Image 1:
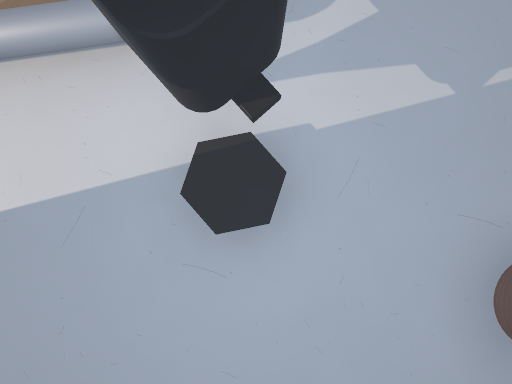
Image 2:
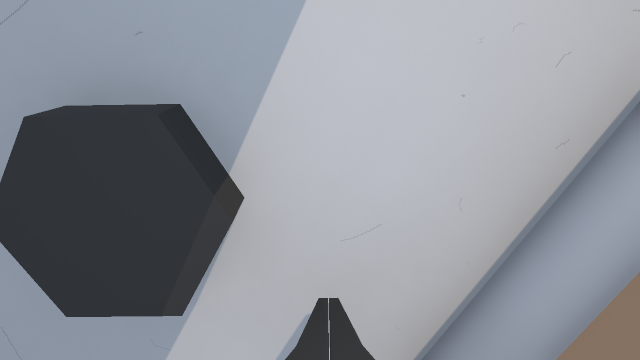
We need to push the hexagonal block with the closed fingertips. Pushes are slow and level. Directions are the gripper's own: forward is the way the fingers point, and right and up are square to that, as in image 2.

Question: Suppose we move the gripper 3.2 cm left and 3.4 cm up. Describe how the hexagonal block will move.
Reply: It slides, and turns counterclockwise by about 20° (seen from above).

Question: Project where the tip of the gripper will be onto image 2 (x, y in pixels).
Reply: (207, 194)

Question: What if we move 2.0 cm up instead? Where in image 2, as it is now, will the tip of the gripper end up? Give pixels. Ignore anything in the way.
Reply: (327, 241)
